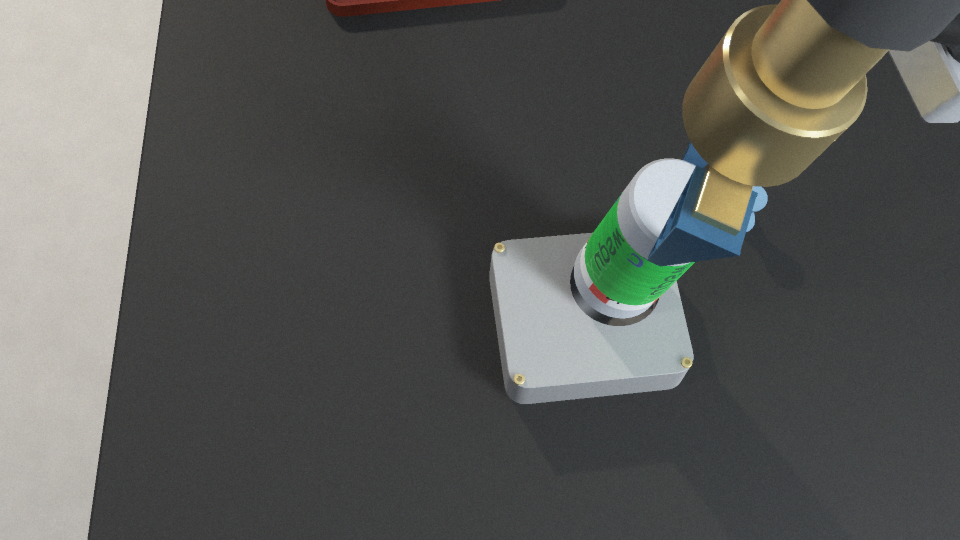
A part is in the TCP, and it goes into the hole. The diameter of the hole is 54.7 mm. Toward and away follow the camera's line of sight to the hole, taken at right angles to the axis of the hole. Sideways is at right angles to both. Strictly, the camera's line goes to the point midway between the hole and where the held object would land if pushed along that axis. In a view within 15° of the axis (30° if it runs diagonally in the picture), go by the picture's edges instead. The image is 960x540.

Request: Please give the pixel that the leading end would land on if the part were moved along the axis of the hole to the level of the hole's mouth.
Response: (614, 281)
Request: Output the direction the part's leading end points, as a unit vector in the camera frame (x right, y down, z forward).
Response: [-0.21, 0.38, 0.90]
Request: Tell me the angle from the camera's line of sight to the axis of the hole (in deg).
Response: 28°
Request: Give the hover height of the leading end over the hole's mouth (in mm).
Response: 5.6 mm
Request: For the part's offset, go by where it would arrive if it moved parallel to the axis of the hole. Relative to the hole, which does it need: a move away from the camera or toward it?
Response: toward
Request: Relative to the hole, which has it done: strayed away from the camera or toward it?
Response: away
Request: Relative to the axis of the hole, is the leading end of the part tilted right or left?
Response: left
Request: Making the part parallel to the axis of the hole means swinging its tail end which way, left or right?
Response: left
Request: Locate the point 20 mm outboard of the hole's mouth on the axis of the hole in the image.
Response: (621, 269)
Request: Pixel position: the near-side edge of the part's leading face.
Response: (602, 312)
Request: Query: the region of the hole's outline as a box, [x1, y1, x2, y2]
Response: [570, 244, 660, 326]
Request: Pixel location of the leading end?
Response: (615, 277)
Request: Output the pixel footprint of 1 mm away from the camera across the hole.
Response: 1.5
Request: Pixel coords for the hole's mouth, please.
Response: (615, 284)
